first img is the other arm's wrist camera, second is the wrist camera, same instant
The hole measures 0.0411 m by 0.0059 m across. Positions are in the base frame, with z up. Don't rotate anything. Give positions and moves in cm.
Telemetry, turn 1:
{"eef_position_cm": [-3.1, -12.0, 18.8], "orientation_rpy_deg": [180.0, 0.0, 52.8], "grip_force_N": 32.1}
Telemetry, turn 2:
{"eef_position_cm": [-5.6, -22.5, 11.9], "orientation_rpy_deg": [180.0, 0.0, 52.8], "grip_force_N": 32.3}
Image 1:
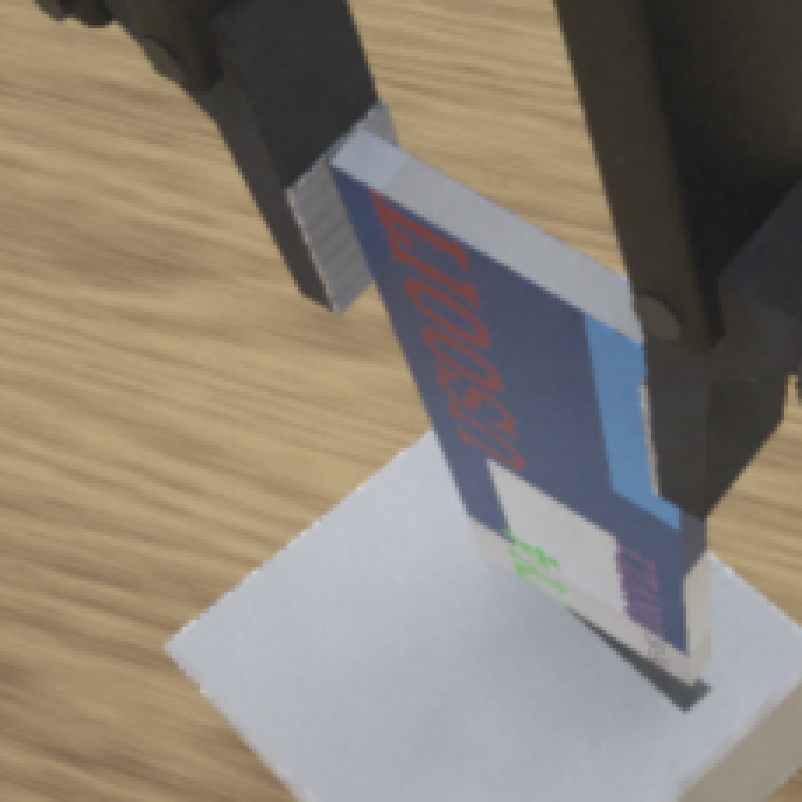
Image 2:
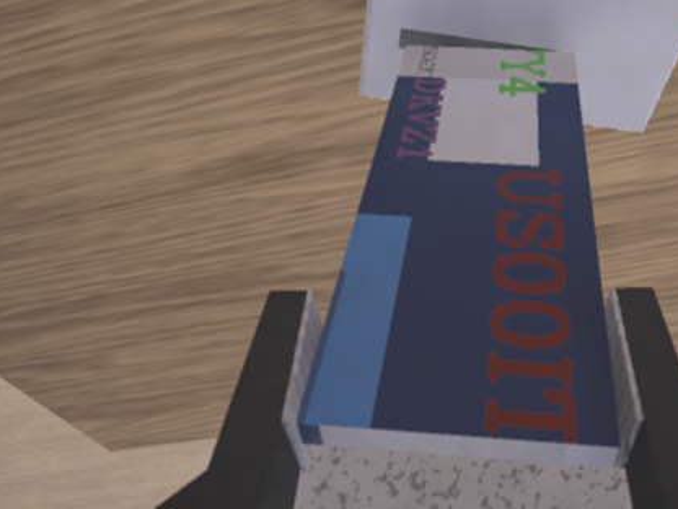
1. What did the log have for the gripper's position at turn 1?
[-3.1, -12.0, 18.8]
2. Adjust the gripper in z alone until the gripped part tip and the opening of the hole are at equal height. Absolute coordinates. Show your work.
Now at [-5.6, -22.5, 11.9]
Move by [0.0, 0.0, -0.4]
x: -5.6 + 0.0 = -5.6
y: -22.5 + 0.0 = -22.5
z: 11.9 - 0.4 = 11.5
Final answer: [-5.6, -22.5, 11.5]
